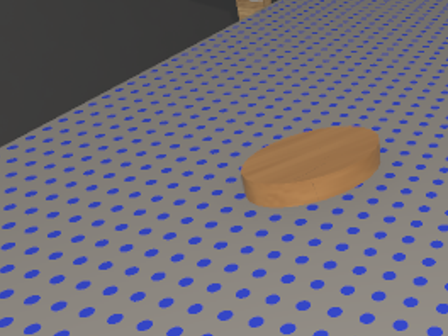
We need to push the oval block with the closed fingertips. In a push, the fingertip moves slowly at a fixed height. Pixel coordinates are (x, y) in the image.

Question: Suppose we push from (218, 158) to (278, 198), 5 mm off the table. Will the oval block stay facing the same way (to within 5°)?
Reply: No.
